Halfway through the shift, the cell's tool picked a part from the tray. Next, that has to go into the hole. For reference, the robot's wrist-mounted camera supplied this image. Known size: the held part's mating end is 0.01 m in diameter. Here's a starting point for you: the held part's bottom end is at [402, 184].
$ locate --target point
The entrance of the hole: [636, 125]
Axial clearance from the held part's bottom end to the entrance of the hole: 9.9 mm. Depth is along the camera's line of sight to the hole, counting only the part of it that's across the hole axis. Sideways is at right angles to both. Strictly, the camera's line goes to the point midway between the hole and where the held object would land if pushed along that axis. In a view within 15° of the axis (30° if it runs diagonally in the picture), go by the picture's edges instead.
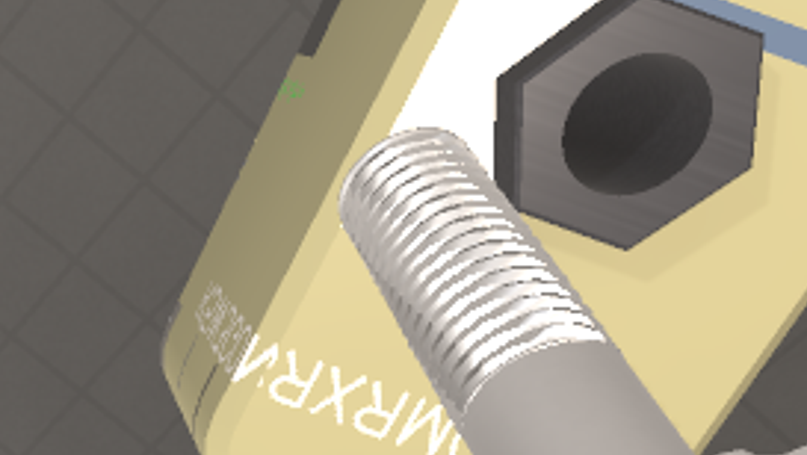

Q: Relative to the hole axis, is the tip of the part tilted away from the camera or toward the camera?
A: Toward

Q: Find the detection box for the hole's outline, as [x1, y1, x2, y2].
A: [562, 52, 712, 195]

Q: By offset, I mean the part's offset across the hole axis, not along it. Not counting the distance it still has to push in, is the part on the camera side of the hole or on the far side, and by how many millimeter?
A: On the camera side, 17.7 mm.

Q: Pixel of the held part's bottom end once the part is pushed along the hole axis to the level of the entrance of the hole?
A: [369, 168]

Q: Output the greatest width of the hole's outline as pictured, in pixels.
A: 164

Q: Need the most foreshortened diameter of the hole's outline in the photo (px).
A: 126

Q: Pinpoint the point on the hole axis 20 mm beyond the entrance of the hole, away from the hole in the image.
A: [765, 154]

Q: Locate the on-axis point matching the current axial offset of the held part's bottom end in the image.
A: [694, 138]

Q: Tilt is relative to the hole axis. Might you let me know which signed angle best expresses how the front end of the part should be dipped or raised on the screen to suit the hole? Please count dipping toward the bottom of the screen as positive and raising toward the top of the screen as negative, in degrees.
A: +18°

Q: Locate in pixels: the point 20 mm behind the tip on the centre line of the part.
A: [501, 339]

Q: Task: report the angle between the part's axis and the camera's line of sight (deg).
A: 38

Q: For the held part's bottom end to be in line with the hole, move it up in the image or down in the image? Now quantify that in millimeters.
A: 8.9 mm up

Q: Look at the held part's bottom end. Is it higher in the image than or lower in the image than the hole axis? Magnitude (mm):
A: 8.9 mm lower

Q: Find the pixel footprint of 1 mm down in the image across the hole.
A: 14.7
